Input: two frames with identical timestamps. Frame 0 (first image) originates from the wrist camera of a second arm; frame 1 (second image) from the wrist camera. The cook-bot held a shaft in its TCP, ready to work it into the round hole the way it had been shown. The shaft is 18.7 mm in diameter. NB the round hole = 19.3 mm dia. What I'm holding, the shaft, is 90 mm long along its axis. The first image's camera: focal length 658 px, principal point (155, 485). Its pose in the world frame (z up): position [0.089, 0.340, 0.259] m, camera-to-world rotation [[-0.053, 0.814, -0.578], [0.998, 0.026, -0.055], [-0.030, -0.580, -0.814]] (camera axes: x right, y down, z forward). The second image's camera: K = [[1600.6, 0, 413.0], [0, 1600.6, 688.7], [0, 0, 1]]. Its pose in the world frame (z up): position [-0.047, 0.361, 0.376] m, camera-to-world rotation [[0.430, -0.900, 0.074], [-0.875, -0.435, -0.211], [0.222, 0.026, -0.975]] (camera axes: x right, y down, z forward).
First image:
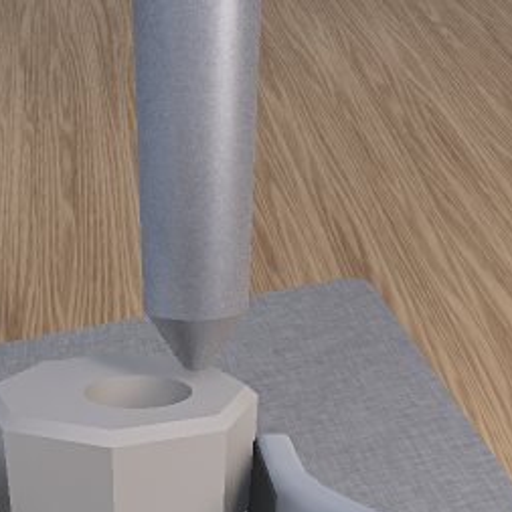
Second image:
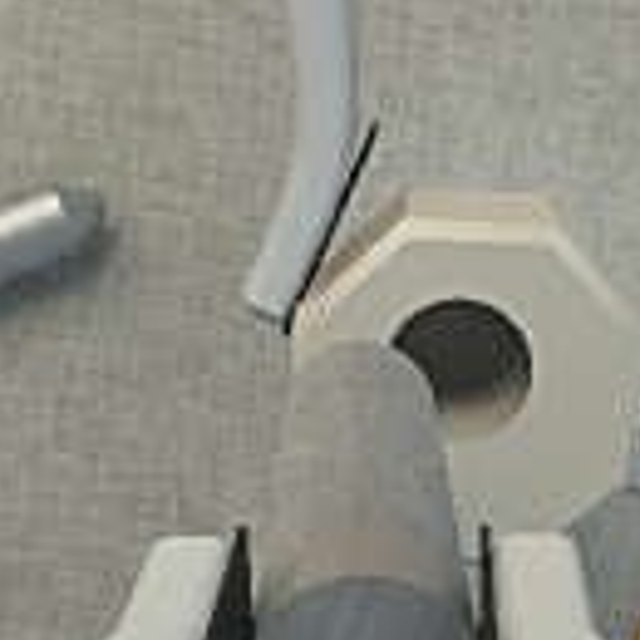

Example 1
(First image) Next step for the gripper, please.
Swing the shaft's tail end 3° to the far side, pivoting on its tip. Shift the shaft 10.4 mm left and 7.5 mm to the near side. Then slide it straight in.
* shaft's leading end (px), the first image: (195, 367)
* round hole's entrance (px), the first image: (138, 390)
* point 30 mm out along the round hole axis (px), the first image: (135, 208)
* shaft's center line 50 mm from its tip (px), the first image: (196, 46)
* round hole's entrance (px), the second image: (458, 372)
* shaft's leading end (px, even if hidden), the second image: (360, 393)
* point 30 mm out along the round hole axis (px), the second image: (461, 447)
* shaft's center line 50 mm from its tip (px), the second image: (362, 519)
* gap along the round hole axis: 2.3 mm
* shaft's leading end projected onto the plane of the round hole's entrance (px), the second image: (360, 388)
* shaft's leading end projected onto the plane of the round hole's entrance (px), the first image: (195, 379)
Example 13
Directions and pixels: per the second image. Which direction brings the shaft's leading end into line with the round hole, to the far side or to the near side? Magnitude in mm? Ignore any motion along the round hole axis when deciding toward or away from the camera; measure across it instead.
near side, 2.8 mm
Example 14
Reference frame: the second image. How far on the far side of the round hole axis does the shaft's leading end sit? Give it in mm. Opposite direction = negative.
2.8
